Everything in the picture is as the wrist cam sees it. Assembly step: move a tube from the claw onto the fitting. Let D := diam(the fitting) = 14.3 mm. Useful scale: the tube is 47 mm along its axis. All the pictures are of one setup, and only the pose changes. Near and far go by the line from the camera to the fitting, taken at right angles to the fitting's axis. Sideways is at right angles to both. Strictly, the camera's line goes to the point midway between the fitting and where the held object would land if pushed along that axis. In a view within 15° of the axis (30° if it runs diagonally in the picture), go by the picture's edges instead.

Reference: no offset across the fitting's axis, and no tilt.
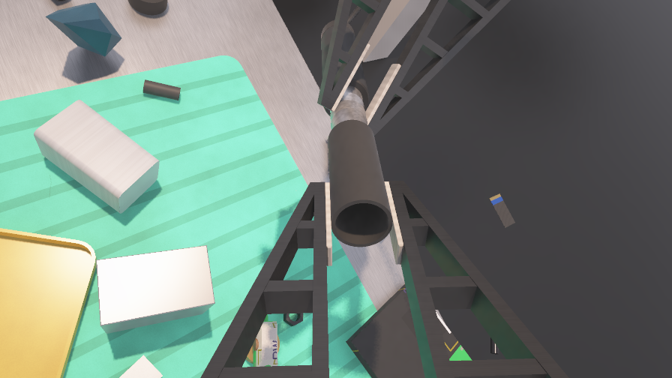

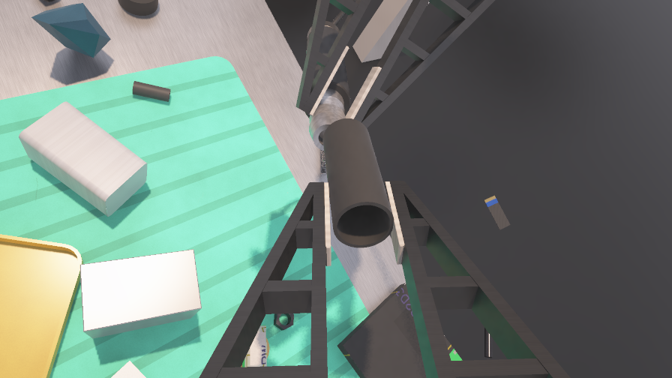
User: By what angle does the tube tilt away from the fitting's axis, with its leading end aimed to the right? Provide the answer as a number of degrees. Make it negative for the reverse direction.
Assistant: -3

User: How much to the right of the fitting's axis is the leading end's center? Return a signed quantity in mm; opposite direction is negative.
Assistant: 6.4
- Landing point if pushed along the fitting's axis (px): (345, 137)

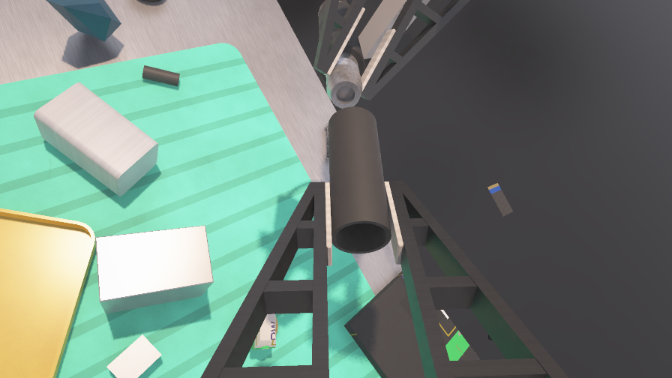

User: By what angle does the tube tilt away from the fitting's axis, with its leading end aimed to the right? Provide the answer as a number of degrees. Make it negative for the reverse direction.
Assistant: 2

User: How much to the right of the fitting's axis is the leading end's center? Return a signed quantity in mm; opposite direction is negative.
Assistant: 0.9
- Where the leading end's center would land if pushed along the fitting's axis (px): (349, 104)

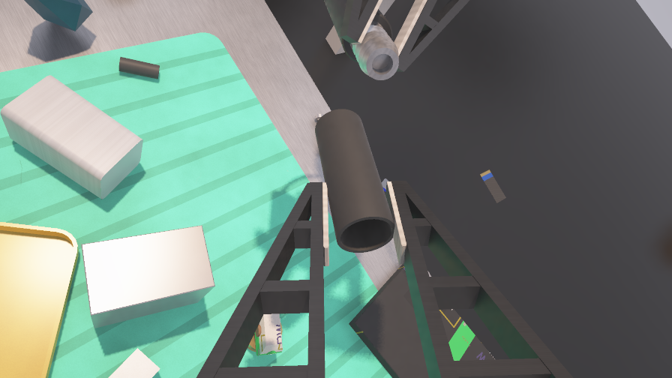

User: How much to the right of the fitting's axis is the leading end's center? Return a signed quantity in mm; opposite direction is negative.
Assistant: -21.8
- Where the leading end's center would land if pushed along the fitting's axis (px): (337, 121)

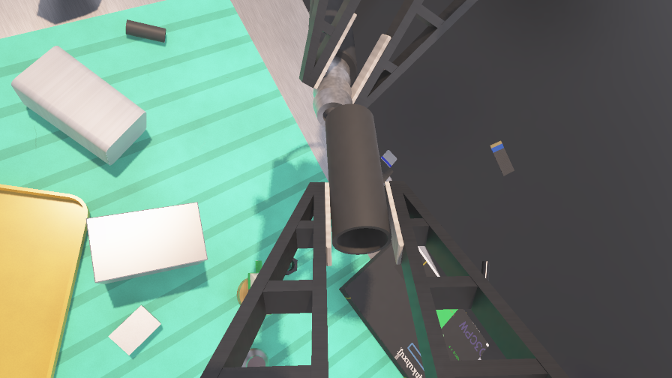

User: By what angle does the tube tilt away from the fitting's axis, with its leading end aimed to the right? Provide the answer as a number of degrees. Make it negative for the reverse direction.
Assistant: -2

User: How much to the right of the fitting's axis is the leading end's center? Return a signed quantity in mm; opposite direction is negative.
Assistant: 5.5
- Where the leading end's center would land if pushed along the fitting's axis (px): (349, 118)

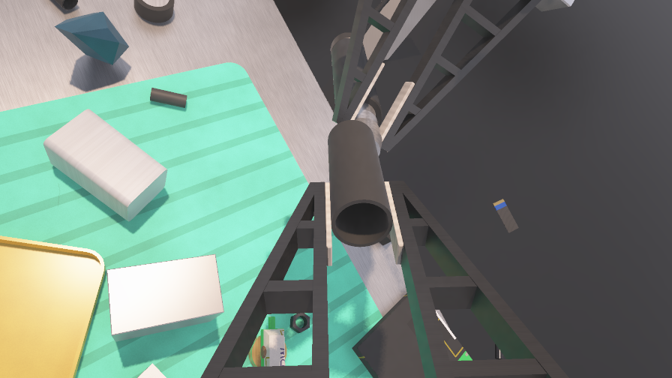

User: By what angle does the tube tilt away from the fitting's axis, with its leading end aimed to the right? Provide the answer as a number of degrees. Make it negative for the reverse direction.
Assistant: 0

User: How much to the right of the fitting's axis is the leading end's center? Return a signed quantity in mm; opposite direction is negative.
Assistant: -4.8
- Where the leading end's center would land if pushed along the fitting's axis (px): (350, 136)

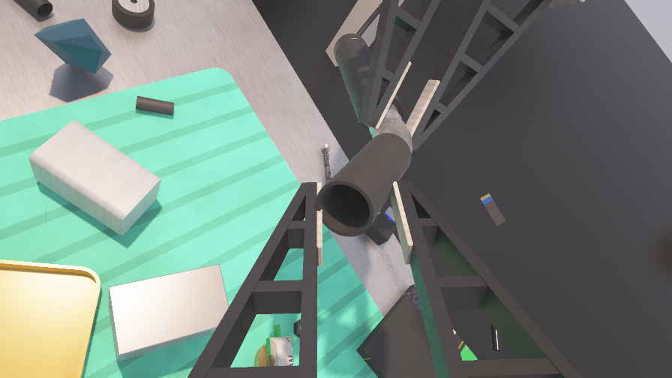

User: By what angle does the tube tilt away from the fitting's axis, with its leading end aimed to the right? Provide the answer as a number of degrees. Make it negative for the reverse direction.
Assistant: 21

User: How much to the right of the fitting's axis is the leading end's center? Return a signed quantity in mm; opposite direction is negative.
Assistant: -3.8
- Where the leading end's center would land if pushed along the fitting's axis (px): (386, 149)

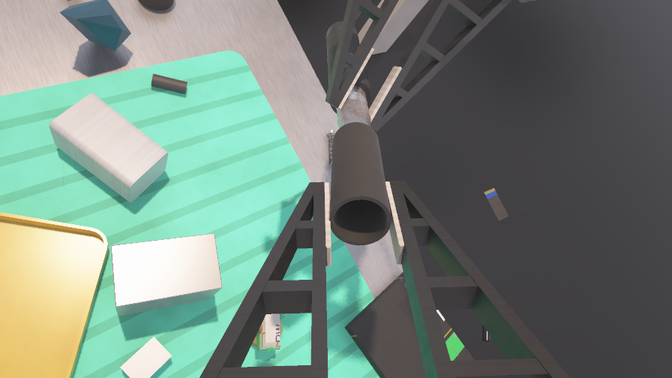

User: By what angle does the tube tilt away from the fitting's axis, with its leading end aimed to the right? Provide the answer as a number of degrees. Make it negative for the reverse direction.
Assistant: 2

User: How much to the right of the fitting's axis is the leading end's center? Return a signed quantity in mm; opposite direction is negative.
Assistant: -0.7
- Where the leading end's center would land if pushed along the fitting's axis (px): (351, 117)
